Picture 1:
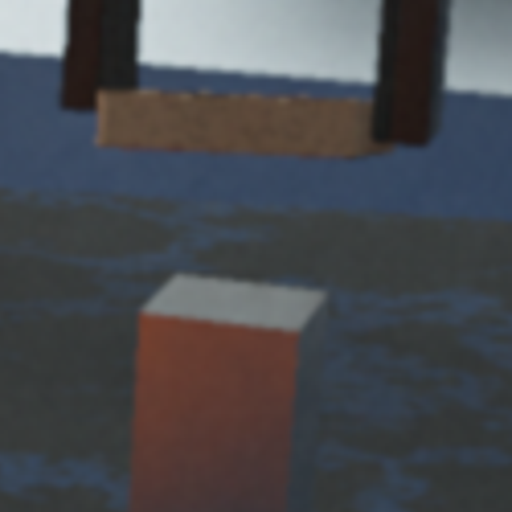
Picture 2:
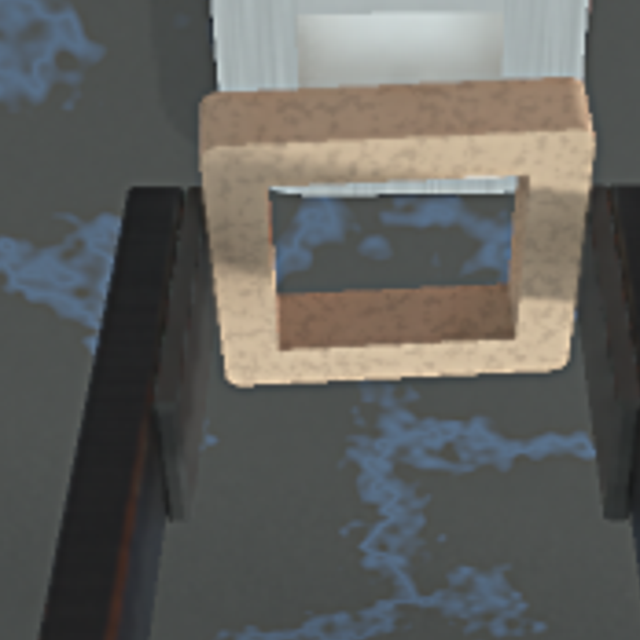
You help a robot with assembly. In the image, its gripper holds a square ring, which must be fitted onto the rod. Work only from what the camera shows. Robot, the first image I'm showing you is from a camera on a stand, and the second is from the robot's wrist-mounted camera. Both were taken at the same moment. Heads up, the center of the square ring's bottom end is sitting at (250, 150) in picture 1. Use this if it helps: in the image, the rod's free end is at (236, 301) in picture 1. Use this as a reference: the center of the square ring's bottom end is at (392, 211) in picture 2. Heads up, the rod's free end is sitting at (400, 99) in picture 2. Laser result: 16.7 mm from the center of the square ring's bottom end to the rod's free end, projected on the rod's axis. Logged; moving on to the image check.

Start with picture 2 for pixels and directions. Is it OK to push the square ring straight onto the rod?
No. Tilt the square ring's back end 3.5° left and 9.7° to the near side, pivoting on its leading end. Shift the square ring 1 mm right and 1 mm to the far side. Then push it straight on.
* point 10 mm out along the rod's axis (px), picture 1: (242, 210)
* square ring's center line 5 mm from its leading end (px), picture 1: (252, 102)
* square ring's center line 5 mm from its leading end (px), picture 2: (397, 261)
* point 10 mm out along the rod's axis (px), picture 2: (400, 170)
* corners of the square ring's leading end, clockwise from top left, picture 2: (199, 90), (585, 72), (557, 314), (227, 330)
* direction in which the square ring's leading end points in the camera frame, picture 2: [-0.05, -0.74, 0.67]
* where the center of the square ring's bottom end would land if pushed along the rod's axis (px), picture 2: (392, 88)
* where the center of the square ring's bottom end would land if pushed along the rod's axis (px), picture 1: (239, 305)

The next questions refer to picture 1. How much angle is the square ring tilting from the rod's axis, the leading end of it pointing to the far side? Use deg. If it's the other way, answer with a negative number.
-10.2

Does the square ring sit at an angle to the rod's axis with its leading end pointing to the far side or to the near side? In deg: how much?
near side, 10.2°

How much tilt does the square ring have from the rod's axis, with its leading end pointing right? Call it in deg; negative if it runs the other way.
1.5

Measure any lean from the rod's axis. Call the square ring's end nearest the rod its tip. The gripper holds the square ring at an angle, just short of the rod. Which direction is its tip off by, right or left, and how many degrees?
Right, 1.5 degrees
